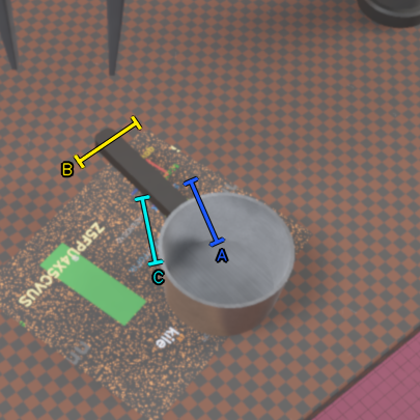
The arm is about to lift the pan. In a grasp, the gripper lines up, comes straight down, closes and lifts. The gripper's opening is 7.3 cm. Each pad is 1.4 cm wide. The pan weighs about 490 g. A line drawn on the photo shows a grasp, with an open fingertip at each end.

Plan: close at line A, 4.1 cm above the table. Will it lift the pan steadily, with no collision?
Yes
